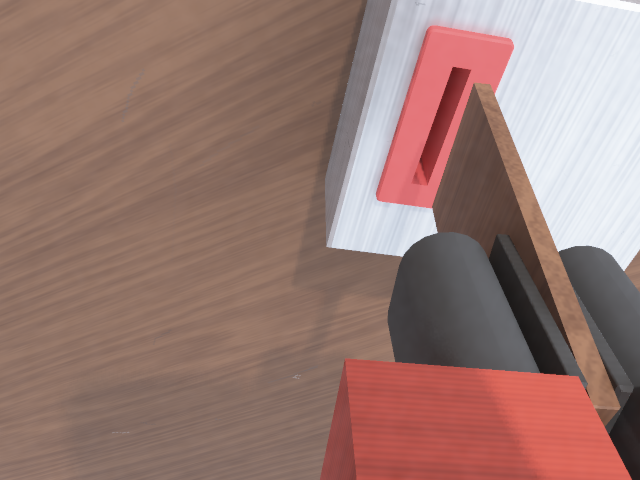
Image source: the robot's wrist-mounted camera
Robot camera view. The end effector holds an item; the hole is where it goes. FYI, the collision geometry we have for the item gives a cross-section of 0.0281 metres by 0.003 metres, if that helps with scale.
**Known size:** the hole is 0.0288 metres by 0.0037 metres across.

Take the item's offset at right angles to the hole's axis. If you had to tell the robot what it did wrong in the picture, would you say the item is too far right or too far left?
I'd say it's too far right.
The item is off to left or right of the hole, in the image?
Right
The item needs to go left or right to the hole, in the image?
Left
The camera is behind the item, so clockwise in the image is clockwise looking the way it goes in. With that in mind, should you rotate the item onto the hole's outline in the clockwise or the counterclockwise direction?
Rotate it in the clockwise direction.
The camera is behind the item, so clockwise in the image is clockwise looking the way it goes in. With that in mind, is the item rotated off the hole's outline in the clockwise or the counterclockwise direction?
It's rotated off in the counterclockwise direction.
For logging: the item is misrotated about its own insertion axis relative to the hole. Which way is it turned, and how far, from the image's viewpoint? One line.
counterclockwise 2.4 degrees
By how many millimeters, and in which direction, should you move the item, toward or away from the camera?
4 mm away from the camera
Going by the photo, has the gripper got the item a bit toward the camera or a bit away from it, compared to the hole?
A bit toward the camera, 4 mm.
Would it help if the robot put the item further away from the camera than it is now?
Yes
